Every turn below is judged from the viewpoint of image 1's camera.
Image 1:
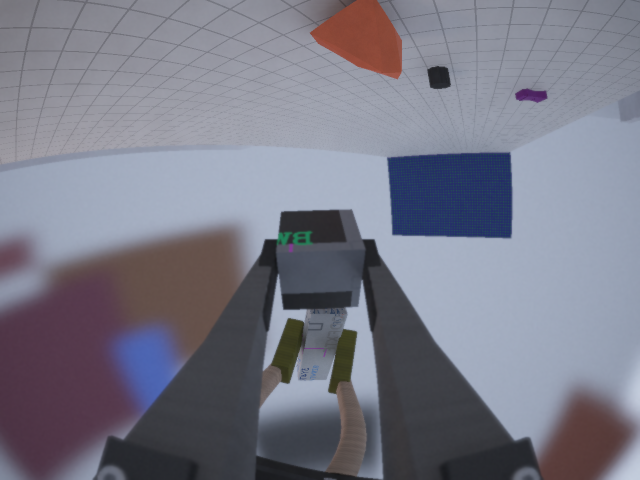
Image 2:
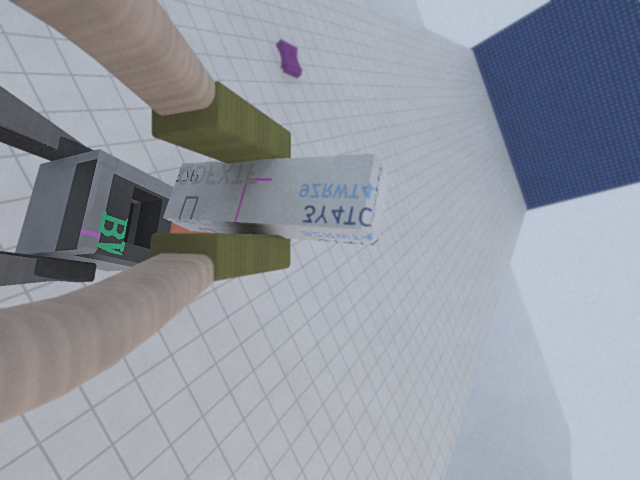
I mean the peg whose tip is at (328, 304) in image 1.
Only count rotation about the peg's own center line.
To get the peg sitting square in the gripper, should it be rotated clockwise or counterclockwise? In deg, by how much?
clockwise, 18.6°
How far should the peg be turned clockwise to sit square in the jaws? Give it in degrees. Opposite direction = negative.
+18.6
